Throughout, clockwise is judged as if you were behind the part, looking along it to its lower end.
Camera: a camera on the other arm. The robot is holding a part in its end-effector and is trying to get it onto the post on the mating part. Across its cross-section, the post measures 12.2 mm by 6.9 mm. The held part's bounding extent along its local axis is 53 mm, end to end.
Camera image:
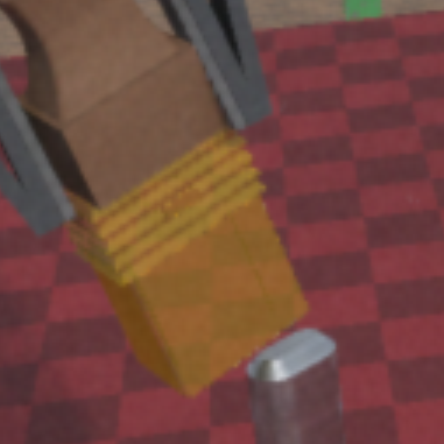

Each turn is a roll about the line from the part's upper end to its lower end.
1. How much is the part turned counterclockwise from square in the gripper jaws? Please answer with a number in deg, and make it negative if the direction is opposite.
12

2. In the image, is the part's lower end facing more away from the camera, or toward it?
away
